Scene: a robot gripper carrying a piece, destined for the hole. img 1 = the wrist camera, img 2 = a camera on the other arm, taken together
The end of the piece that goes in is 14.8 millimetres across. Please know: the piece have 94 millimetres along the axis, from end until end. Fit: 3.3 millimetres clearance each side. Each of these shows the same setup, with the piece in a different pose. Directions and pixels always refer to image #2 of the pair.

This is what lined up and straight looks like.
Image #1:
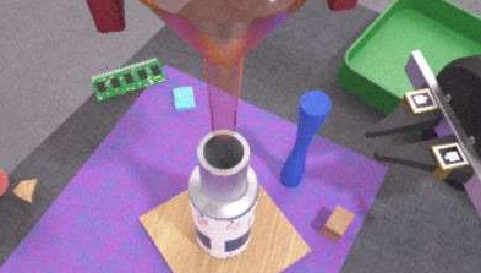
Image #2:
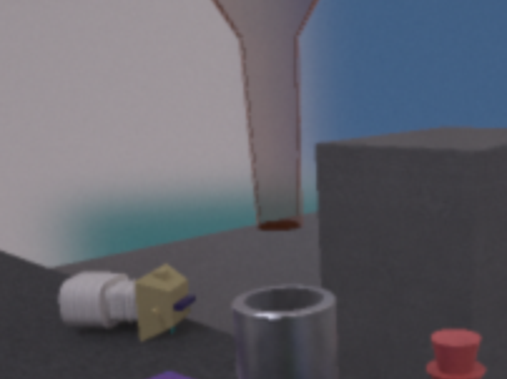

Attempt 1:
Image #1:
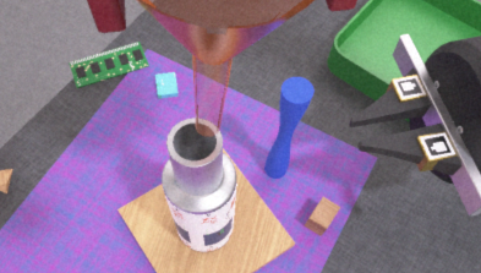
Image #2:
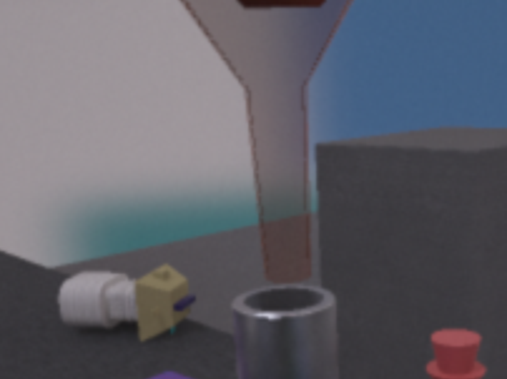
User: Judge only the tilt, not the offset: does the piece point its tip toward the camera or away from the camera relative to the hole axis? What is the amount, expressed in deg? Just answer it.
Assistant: Away, 4.2 deg
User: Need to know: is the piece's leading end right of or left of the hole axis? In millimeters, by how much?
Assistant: Right, 1.5 mm
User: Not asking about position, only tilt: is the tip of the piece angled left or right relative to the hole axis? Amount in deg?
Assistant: Right, 0.6 deg

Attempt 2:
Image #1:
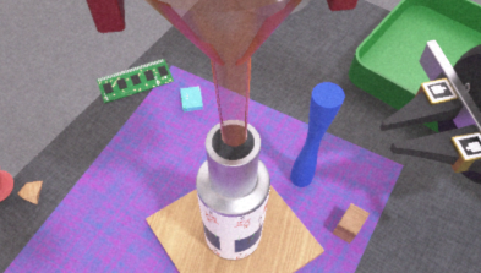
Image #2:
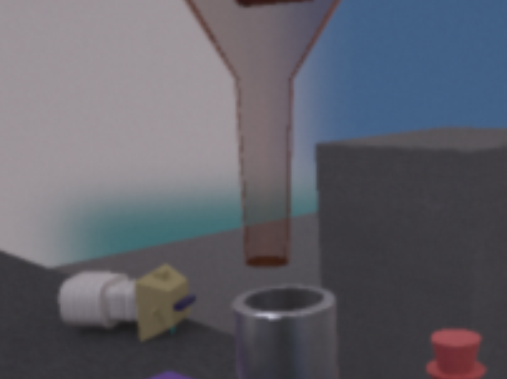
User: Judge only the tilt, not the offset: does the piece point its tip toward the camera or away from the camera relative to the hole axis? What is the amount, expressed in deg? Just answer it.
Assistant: Toward, 1.2 deg
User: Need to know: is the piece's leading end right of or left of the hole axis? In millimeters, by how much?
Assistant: Left, 3.9 mm
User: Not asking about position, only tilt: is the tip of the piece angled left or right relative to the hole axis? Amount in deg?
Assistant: Left, 2.6 deg

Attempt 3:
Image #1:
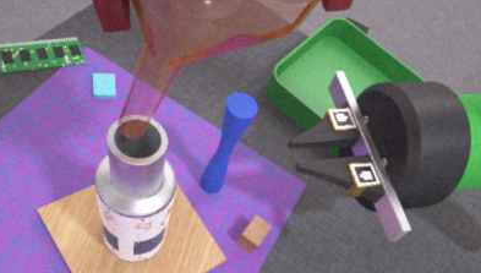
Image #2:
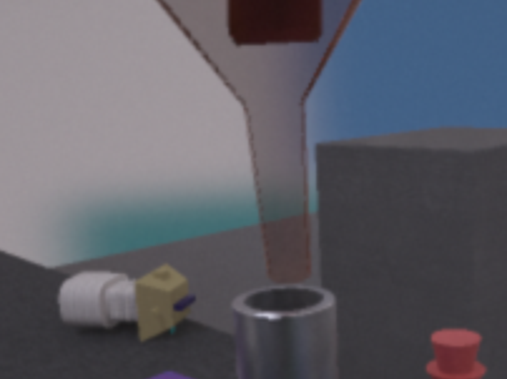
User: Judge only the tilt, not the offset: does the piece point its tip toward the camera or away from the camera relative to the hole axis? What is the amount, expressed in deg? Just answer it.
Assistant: Away, 15.0 deg
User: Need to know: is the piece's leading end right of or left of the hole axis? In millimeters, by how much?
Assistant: Right, 1.9 mm
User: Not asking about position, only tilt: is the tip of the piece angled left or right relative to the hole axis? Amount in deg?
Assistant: Right, 1.8 deg

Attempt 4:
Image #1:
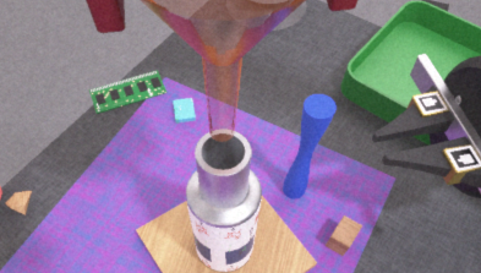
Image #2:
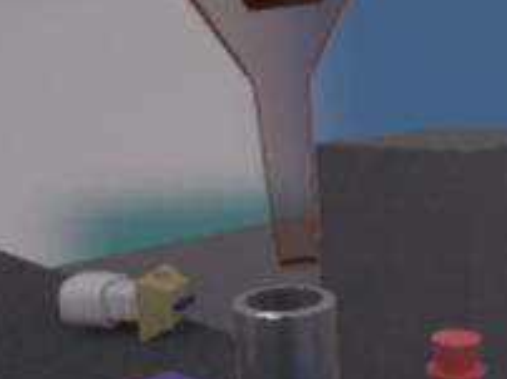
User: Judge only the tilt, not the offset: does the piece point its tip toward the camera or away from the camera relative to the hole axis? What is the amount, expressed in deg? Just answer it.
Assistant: Away, 0.3 deg
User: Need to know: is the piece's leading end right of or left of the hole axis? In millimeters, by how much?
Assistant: Right, 4.5 mm
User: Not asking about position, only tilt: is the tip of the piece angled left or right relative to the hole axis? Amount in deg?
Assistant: Right, 2.5 deg

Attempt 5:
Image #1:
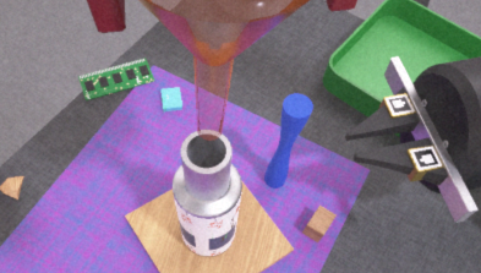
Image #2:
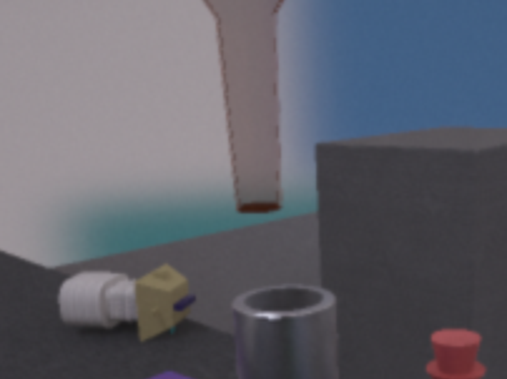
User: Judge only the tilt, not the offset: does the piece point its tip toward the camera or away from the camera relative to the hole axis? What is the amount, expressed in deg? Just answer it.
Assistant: Away, 2.3 deg
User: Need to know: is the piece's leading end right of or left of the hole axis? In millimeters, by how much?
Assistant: Left, 5.0 mm
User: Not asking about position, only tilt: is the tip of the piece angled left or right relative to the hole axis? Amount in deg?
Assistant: Right, 0.3 deg
